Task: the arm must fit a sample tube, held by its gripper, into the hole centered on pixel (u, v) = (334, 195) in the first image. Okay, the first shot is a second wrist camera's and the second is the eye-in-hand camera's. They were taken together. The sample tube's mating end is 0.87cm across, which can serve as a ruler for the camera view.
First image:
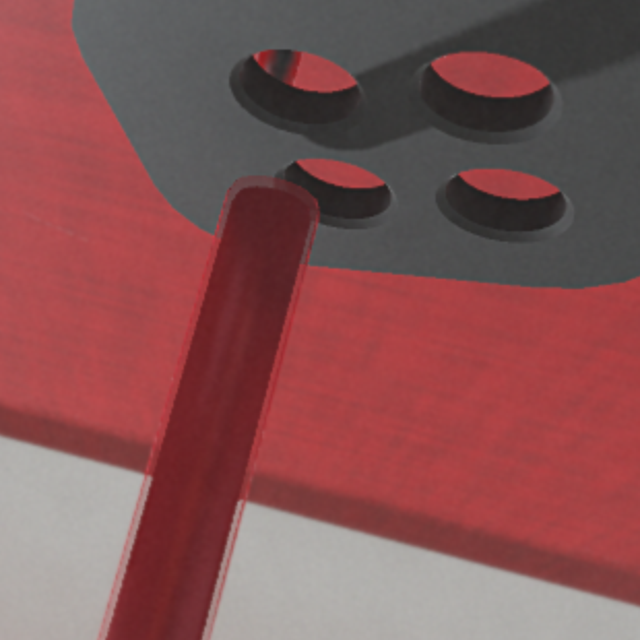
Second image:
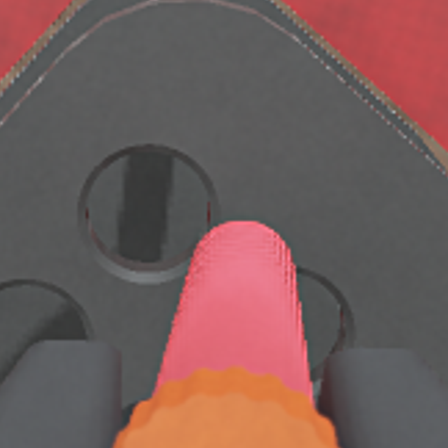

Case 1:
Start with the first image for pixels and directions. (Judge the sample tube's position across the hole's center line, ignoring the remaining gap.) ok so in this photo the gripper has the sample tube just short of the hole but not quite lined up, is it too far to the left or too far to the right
too far to the left
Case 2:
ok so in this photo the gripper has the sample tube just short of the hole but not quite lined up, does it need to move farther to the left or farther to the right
farther to the right
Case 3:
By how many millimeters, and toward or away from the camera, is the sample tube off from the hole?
7 mm toward the camera.
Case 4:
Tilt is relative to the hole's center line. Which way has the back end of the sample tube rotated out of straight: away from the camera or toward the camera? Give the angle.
Away from the camera, 7°
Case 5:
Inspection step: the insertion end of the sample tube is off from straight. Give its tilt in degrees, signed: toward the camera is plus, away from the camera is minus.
7°
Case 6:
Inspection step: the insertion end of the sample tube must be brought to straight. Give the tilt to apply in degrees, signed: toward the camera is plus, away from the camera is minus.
-7°
